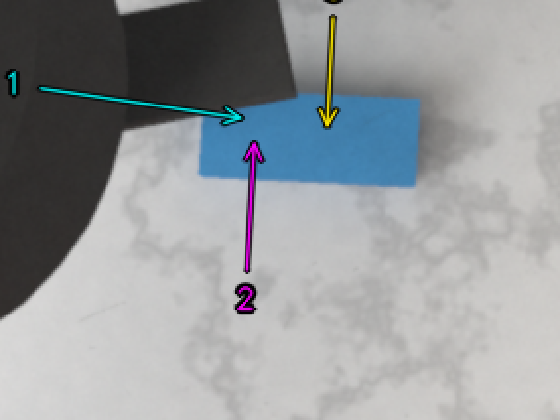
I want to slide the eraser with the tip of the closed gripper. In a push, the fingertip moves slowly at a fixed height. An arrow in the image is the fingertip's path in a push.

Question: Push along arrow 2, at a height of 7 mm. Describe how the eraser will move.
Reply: It slides, and turns clockwise by about 25° (seen from above).

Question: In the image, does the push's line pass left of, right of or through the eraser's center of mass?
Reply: Left of it

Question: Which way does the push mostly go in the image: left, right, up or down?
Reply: up

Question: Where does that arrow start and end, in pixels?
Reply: From (247, 270) to (254, 143)
